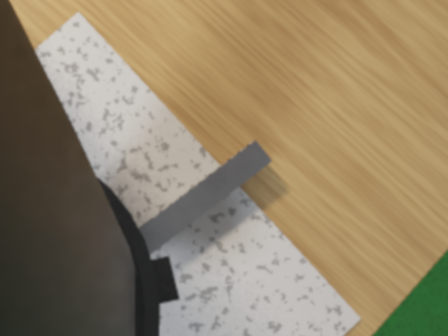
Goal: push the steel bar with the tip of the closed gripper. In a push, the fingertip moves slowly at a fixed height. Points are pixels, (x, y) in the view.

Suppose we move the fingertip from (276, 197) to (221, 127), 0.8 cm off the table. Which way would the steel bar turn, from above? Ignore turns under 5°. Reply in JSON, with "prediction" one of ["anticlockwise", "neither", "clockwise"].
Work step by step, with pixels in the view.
In the view, it goes mostly up.
The center of mass is at (185, 209).
The push's line passes right of the center of mass.
Pushing up, right of the center of mass, turns it counterclockwise.
Answer: {"prediction": "anticlockwise"}
